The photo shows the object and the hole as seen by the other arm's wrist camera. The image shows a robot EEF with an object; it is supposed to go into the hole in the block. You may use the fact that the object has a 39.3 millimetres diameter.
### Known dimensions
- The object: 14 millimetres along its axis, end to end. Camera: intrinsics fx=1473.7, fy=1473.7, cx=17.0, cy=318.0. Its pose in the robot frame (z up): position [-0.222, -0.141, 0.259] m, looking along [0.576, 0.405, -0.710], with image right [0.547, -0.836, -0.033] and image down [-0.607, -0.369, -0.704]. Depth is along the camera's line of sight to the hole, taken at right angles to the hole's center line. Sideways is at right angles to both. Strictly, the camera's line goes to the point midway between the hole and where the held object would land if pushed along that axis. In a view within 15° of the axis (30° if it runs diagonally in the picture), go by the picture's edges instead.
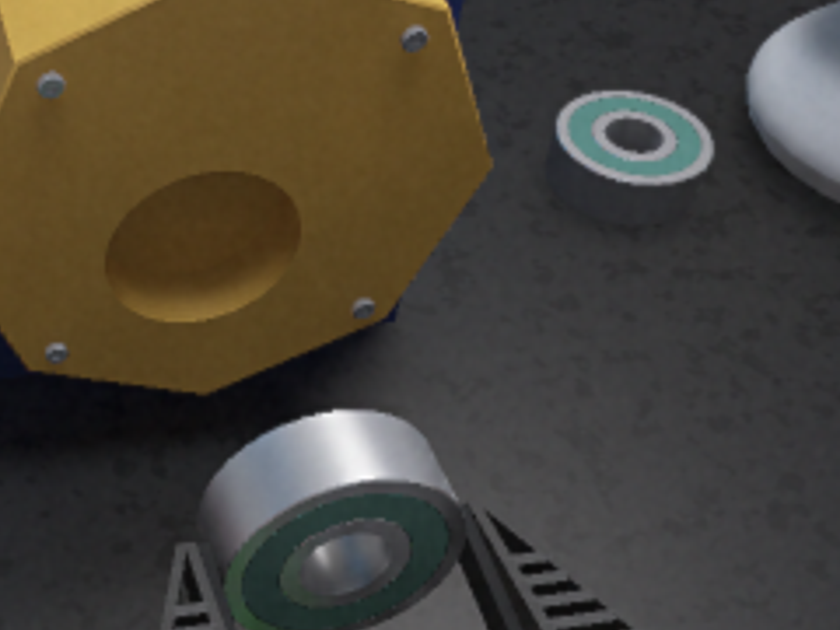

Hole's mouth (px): [203, 250]
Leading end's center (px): [315, 496]
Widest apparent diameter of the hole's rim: 203 px
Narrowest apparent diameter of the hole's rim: 141 px
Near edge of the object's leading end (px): [288, 423]
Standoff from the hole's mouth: 66.8 mm
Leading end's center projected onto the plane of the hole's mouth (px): [209, 226]
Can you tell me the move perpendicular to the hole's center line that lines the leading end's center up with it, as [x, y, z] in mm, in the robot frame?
[-0.6, 0.7, -6.1]
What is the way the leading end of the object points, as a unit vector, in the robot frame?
[0.72, 0.69, -0.04]
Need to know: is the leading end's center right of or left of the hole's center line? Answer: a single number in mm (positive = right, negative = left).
2.8
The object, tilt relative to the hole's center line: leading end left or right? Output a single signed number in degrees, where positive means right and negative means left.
-2
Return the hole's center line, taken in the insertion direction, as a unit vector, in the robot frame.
[0.73, 0.68, 0.00]
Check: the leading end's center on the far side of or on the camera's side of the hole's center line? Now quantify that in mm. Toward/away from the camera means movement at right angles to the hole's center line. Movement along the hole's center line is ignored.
Camera's side, 5.4 mm
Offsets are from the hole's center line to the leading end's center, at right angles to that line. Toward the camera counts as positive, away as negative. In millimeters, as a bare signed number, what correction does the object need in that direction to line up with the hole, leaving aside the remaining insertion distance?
-5.4
